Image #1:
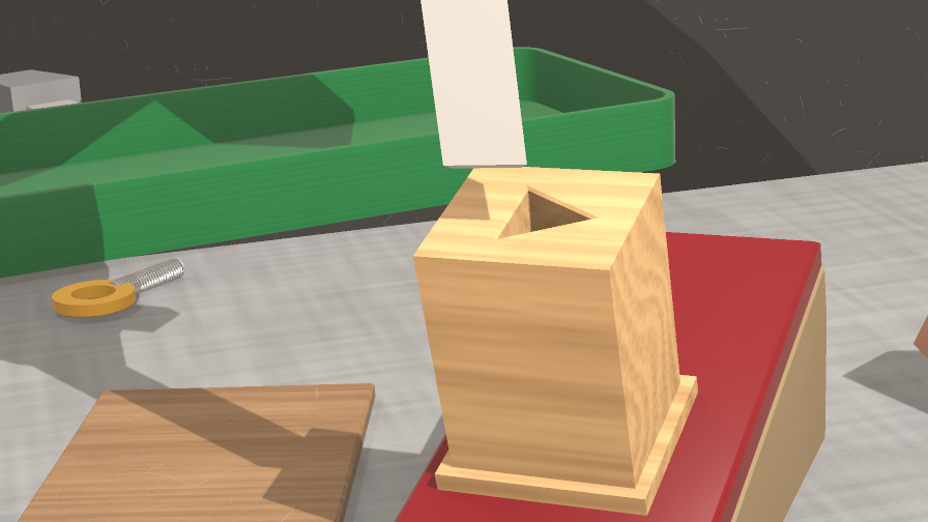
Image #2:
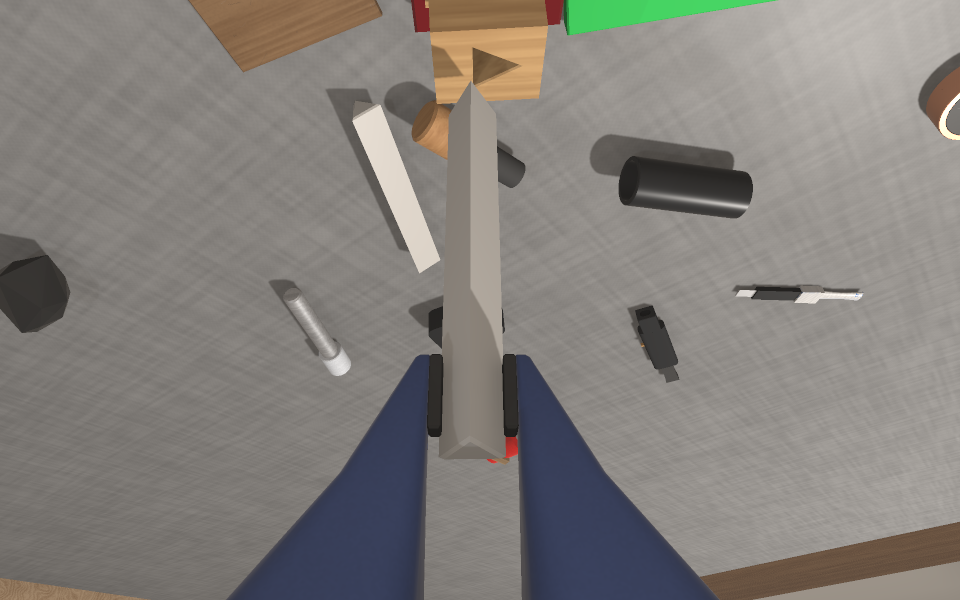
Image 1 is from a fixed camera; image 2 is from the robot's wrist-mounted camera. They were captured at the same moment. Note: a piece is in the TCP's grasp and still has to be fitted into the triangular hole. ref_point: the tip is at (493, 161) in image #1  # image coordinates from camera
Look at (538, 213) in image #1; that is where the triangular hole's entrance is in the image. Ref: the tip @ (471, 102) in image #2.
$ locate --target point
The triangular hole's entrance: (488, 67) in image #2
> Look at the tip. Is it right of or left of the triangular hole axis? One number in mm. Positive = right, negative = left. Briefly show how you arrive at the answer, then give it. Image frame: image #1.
Tip at (493, 161), triangular hole at (538, 213)
Gap along the axis ≈ 9.0 mm
Pushed straight in, it lands at (502, 218)
Its miss has a component of 36.3 px left
Scale that way ≈ 7.25 px/mm
Offset = 36.3 / 7.25 = 5.0 mm
Answer: -5.0
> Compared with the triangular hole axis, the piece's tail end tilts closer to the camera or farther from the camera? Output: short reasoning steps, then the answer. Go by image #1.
Tip at (493, 161)
10 mm back along its center line: (485, 90)
If it were straight, that would be at (483, 95)
The difference has a component of 6.6 px farther from the camera
At about 3.28 px/mm, that's 6.6 / 3.28 = 2.0 mm
Its tail end leans asin(2.0 / 10) = 12° that way, so its tip points closer to the camera
Answer: Farther
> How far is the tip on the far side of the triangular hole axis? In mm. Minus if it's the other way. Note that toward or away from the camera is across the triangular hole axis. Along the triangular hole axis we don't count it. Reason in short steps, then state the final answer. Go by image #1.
Image #1: tip at (493, 161), triangular hole at (538, 213)
Image #2: tip at (471, 102), triangular hole at (488, 67)
Let g be the gap along the axis, d the offset away from image #1's camera, and s the offset to the right in image #1
s ≈ -5.0 mm
In image #1 it looks 7.9 mm out along the axis: 0.87 g + 0.5 d + 0.01 s = 7.9
In image #2 it looks 7.5 mm out along the axis: 0.75 g - 0.63 d - 0.21 s = 7.5
Solving: g = 8.9 mm, d = 0.4 mm
Answer: 0.4
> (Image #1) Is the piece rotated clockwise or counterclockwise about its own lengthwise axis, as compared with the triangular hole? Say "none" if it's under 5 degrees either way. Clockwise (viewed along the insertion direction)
Clockwise
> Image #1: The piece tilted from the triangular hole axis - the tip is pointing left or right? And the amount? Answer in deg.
1 degree left
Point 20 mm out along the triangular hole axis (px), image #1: (520, 83)
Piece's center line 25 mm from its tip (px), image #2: (471, 175)
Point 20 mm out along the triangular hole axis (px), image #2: (494, 133)
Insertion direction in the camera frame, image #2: [-0.06, -0.93, 0.36]
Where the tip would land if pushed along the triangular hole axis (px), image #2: (469, 73)
